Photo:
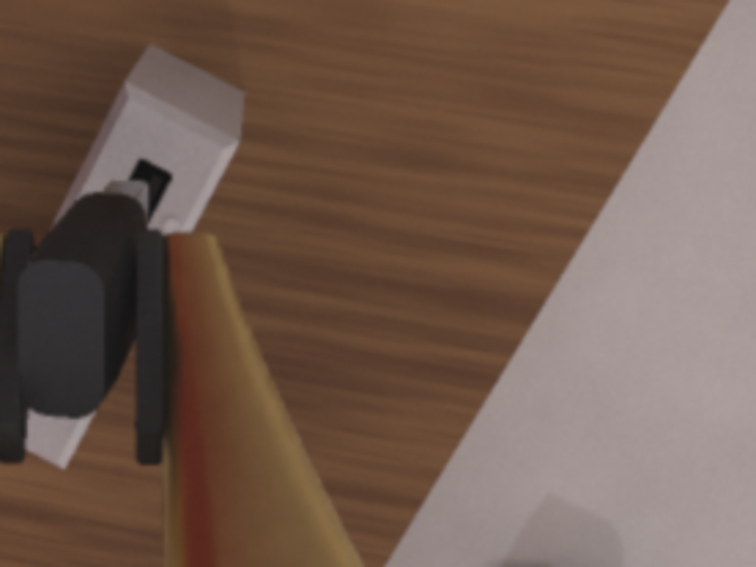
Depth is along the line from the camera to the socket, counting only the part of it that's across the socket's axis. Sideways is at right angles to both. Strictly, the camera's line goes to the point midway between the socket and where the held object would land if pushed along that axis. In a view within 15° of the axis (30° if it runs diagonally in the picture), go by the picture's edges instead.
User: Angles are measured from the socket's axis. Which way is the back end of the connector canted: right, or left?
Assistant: It's canted left.

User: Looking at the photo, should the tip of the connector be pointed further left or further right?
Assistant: It should be pointed further left.

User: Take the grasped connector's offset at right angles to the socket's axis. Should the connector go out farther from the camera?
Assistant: Yes

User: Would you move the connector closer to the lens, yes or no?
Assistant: No

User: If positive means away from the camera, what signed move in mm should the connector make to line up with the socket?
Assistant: +3 mm

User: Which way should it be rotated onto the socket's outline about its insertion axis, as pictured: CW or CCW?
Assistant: CW

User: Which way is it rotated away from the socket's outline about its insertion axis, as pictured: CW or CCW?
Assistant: CCW

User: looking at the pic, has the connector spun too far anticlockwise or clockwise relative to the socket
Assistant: anticlockwise
